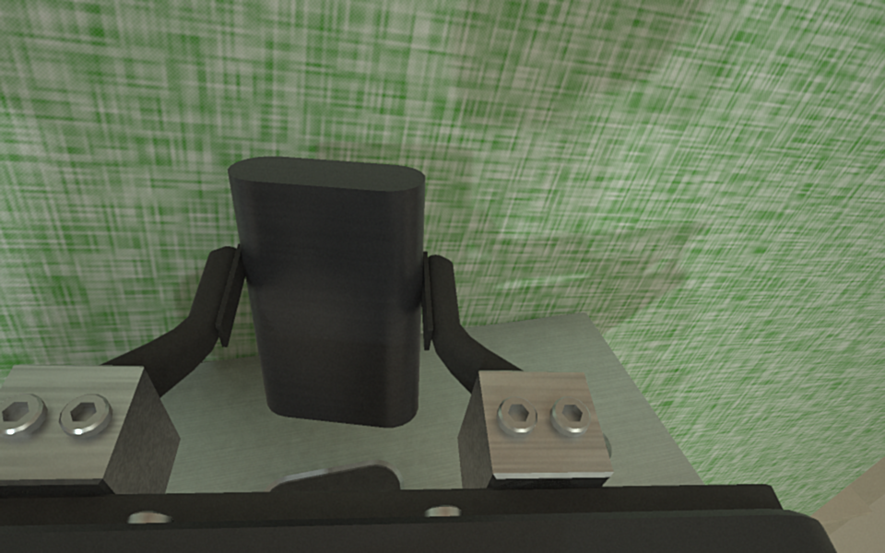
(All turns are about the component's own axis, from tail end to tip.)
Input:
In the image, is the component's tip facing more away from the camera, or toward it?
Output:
away
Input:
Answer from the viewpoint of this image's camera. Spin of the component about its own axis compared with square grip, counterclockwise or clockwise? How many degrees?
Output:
clockwise, 11°
